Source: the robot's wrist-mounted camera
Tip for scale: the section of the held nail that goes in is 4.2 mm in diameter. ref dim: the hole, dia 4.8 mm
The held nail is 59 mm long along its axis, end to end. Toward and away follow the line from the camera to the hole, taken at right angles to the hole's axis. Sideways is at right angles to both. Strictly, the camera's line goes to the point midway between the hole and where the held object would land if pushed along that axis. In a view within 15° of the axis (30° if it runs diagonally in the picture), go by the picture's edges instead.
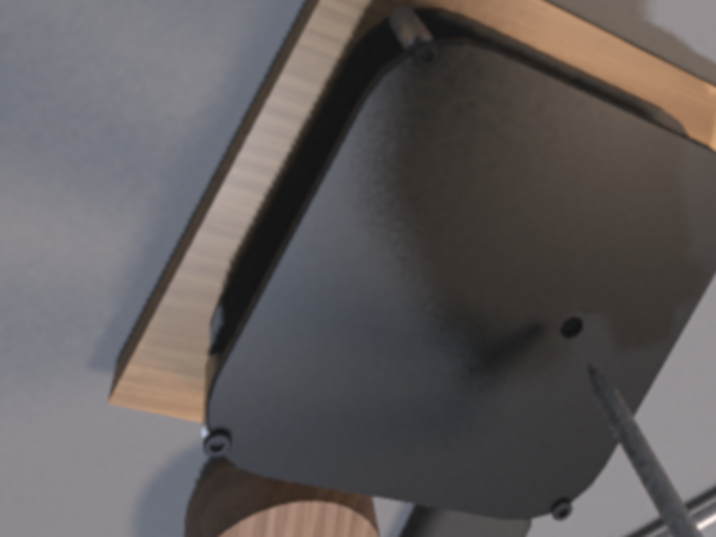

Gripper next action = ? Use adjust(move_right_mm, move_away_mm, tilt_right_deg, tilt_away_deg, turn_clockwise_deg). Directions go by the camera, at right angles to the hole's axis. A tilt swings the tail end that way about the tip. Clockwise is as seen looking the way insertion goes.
adjust(0.8, 0.8, 1, -21, 0)
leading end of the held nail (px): (588, 364)
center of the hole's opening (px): (571, 327)
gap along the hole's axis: 11 mm
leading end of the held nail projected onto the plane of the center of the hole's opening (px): (566, 327)
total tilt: 21.3 deg
